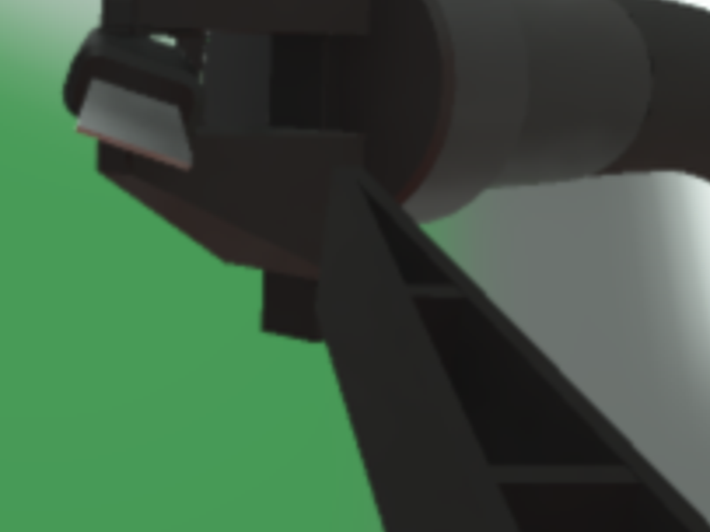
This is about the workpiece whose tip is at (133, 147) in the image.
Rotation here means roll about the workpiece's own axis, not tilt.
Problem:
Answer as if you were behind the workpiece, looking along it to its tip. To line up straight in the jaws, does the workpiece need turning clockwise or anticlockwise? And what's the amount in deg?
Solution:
17 degrees clockwise
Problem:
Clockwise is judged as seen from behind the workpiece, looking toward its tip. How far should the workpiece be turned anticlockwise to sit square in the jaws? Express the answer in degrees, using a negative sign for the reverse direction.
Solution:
-17
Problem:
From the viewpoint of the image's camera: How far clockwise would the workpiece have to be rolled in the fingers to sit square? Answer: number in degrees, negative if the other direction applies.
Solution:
-17
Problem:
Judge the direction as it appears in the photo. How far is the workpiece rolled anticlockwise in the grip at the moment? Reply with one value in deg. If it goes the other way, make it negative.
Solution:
-17
